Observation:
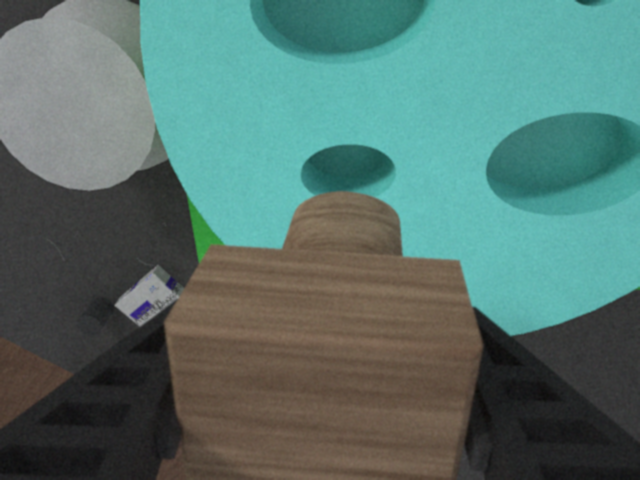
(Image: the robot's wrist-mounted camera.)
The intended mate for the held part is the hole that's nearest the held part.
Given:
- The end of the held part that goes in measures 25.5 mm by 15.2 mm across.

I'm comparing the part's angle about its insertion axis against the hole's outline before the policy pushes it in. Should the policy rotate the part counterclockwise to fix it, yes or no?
Yes.
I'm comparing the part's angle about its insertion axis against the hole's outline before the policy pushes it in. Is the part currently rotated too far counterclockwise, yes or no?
No.
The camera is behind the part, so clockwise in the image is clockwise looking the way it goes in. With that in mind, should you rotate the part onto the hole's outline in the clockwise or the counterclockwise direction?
Rotate it in the counterclockwise direction.
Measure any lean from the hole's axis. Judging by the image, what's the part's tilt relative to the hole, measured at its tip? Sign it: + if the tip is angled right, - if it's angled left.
2.6°
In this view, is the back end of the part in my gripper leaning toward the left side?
Yes
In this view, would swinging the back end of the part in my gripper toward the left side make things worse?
Yes
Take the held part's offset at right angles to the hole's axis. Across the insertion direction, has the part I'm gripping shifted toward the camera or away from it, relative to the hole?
It has shifted toward the camera.
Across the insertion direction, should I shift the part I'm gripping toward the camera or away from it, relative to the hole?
I should shift it away from the camera.
